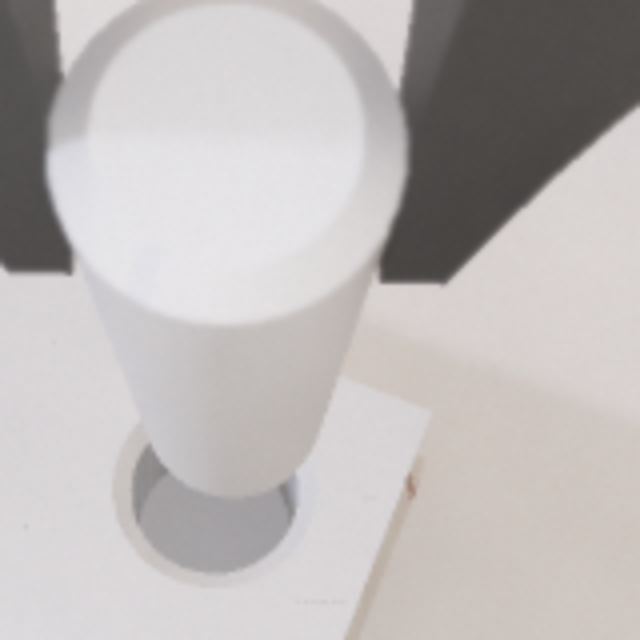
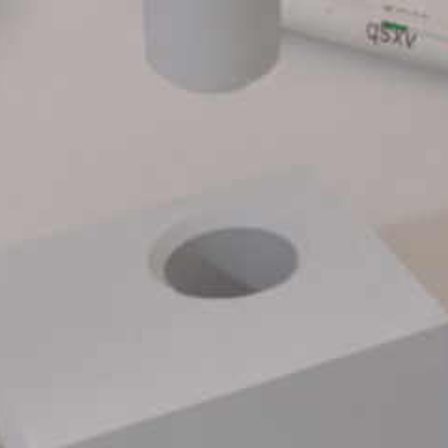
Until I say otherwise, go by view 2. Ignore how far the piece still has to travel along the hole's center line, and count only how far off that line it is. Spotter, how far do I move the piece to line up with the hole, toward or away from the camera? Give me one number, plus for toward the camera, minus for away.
+1.5 mm
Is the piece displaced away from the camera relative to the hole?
Yes
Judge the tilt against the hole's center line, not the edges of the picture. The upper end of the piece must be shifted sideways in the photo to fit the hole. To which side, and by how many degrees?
Left, 5°
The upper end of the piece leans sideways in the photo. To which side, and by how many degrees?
Right, 5°
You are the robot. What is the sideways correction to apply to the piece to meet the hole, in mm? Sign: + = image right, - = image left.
-0.9 mm
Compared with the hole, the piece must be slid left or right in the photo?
Left
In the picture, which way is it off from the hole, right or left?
right
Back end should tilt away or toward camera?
away
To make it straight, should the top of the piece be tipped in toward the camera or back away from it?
It should be tipped 7 degrees back away from the camera.
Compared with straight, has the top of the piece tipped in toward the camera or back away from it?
It has tipped 7 degrees in toward the camera.
